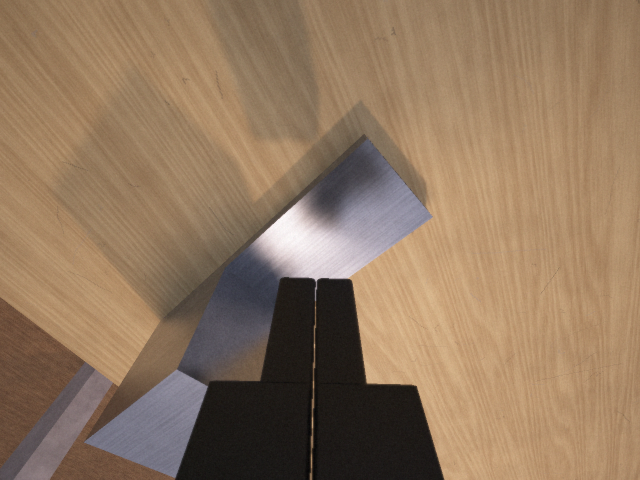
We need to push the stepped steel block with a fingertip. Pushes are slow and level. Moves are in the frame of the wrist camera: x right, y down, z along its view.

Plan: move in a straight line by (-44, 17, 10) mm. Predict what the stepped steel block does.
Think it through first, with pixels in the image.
The push goes from (315, 293) to (207, 330).
In the image, it goes mostly left.
The center of mass is at (225, 341). Projected to the push's height, it's at (217, 366).
The push's line passes above the center of mass.
Pushing left, above the center of mass, turns it counterclockwise.
Answer: It slides, and turns counterclockwise by about 15° (seen from above).
